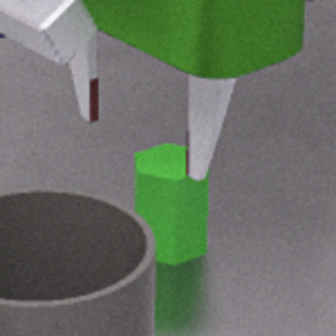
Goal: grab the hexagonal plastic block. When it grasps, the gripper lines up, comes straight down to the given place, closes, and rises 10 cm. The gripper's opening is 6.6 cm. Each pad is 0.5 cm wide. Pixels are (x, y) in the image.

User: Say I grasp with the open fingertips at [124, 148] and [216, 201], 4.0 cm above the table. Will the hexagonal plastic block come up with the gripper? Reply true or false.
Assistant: true
